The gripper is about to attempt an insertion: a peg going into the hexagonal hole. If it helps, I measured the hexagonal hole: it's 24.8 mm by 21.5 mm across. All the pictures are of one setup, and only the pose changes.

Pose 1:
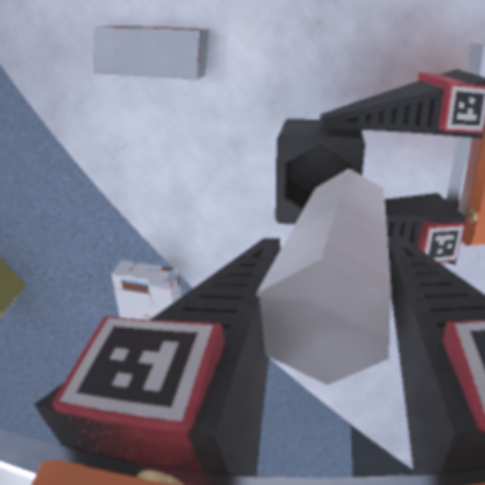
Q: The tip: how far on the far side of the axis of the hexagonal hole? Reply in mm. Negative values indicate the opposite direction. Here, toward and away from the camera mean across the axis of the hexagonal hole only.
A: 4.1
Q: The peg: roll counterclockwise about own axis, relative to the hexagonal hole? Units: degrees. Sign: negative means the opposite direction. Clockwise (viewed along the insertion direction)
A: 6

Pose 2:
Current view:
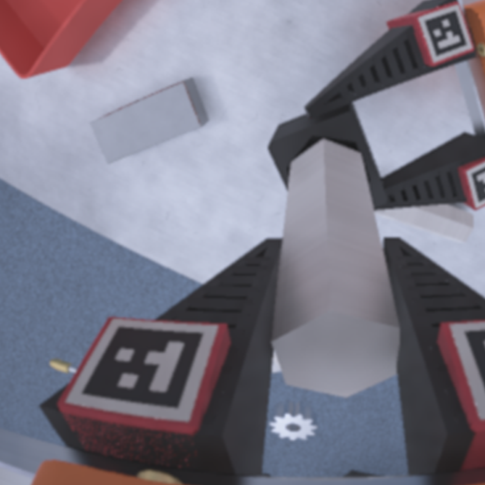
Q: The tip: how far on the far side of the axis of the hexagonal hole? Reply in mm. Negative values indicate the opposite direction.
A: -0.1
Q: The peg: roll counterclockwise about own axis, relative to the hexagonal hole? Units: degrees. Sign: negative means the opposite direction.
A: -14

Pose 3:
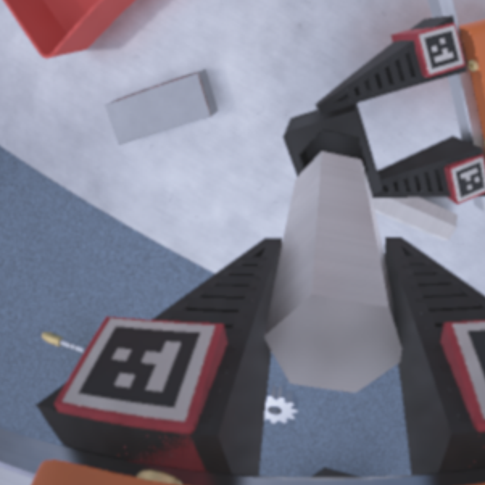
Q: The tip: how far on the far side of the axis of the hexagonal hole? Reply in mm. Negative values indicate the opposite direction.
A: -0.3
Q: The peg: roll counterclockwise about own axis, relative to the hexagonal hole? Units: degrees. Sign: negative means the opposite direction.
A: 0

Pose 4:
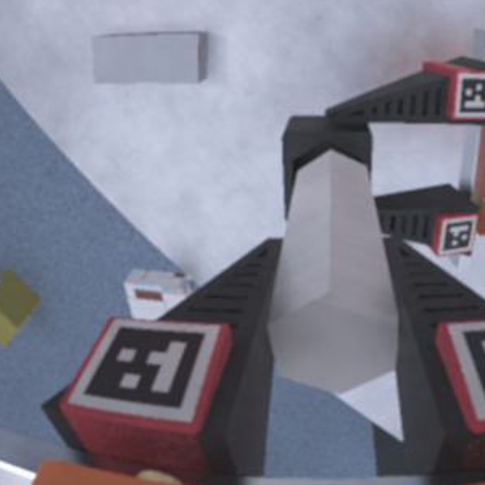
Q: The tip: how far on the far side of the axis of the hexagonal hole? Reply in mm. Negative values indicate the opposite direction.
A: -0.1
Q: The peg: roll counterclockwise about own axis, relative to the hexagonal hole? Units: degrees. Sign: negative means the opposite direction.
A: 5
